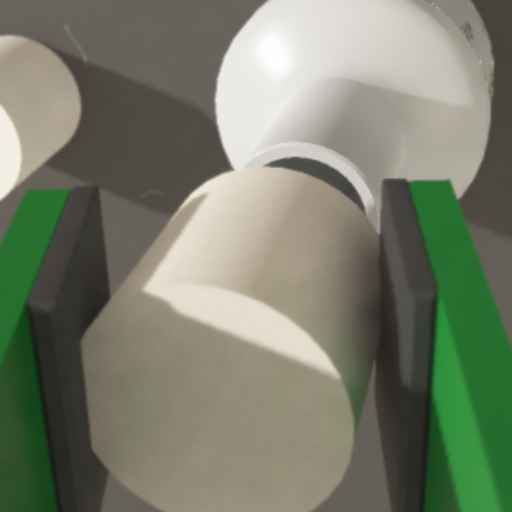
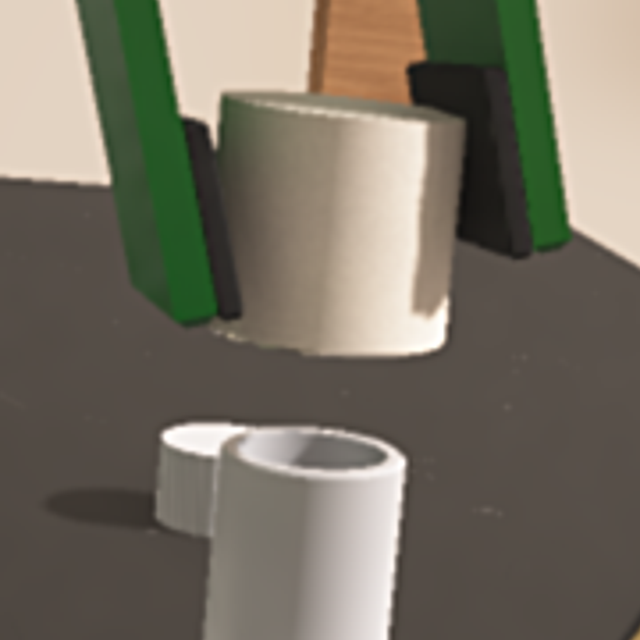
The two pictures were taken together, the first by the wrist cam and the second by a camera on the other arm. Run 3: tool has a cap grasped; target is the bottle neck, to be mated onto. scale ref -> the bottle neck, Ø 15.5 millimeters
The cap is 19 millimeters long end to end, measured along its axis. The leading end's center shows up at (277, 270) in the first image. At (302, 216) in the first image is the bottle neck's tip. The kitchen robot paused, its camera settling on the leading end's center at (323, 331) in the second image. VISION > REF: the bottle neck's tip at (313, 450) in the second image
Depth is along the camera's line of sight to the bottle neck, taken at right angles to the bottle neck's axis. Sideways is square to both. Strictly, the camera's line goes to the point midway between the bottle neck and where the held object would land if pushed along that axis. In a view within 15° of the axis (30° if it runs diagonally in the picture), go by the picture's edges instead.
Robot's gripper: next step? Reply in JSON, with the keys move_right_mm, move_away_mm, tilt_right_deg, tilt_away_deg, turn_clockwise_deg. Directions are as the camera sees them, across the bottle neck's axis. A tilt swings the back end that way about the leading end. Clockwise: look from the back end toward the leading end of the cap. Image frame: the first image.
{"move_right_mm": -0.1, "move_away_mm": 0.2, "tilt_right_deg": 0, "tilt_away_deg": 0, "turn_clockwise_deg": 0}
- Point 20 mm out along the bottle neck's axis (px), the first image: (245, 337)
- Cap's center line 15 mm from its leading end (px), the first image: (225, 378)
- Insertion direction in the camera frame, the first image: [0.19, -0.33, 0.92]
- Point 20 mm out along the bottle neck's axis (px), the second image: (334, 214)
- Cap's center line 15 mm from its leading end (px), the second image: (340, 151)
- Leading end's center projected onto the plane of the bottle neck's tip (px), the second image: (312, 450)
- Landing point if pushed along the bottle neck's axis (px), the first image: (303, 215)
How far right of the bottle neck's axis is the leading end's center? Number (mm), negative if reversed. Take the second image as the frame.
-0.1
